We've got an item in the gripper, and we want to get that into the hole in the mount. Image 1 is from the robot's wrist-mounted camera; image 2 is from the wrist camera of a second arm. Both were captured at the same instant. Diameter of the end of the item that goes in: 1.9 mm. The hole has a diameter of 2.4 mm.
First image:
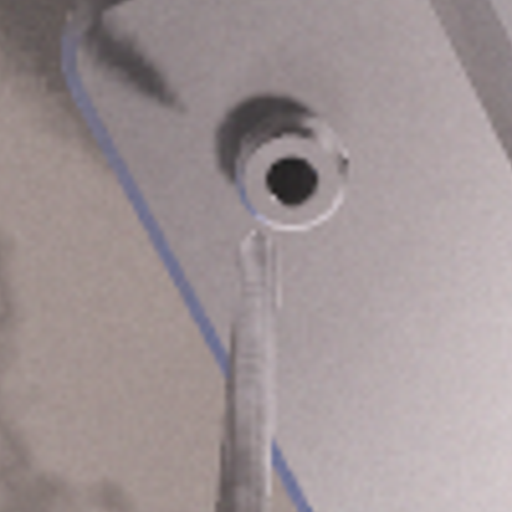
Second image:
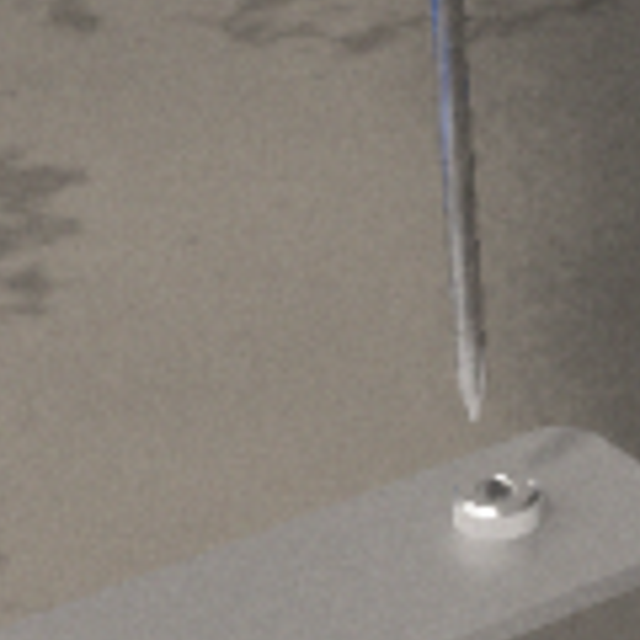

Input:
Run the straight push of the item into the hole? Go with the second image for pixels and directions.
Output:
Not yet. Shift the item 1.2 mm to the right and 1.4 mm nearer to the camera. Then slide it straight in.
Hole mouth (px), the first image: [291, 181]
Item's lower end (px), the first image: [260, 231]
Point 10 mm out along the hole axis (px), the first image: [294, 260]
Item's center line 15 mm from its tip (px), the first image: [251, 374]
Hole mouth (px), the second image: [495, 488]
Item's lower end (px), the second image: [473, 421]
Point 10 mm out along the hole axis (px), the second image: [490, 345]
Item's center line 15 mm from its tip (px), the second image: [459, 195]
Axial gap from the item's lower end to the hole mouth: 4.0 mm
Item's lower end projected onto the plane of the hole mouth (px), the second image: [475, 477]
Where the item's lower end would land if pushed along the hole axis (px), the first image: [260, 200]
